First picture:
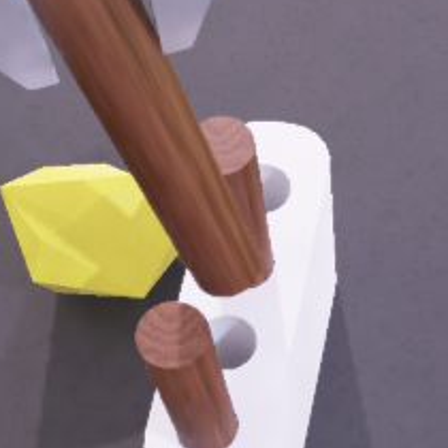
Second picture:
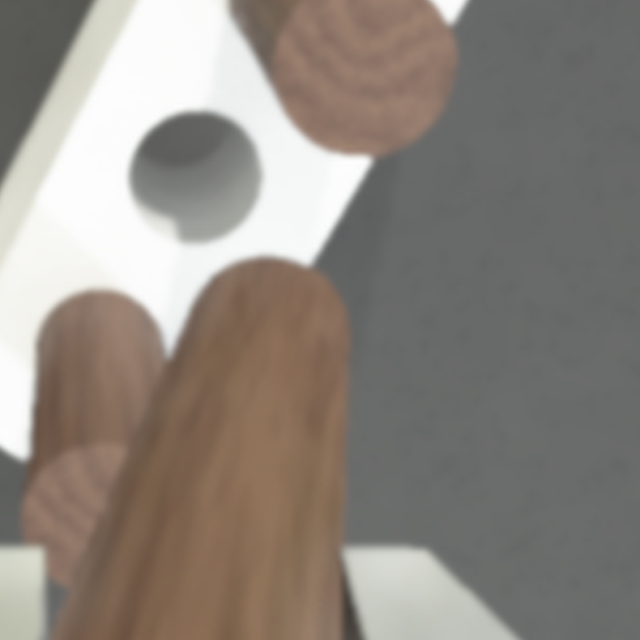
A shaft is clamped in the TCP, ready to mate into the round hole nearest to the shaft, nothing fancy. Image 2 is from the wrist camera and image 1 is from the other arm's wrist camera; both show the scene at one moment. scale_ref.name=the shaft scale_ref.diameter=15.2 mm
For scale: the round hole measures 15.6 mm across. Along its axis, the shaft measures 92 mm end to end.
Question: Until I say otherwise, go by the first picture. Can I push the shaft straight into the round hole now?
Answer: No. Swing the shaft's rear end 8 degrees right and 4 degrees towards the camera, pivoting on its leading end. Shift the shaft 4.5 mm left and 4.7 mm away from the camera. Then slide it straight in.
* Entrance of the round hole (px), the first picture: (226, 342)
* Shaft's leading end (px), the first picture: (227, 267)
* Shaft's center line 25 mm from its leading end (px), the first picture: (191, 199)
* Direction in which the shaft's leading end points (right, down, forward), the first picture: [0.17, 0.37, 0.91]
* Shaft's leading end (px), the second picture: (266, 336)
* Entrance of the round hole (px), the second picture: (195, 178)
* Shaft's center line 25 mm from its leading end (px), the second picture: (250, 406)
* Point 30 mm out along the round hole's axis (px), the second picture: (212, 246)
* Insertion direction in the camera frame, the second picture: [0.00, -0.41, 0.91]
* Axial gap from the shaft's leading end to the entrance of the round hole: 43.5 mm
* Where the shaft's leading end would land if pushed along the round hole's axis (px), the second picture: (231, 221)
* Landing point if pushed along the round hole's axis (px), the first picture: (248, 354)
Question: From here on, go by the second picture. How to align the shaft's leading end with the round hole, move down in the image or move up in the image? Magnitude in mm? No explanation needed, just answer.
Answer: 4.9 mm up
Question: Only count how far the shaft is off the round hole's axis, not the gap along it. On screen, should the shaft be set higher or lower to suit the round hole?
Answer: higher
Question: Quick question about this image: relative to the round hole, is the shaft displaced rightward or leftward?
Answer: It's displaced rightward.
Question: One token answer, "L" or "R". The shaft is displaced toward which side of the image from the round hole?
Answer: R
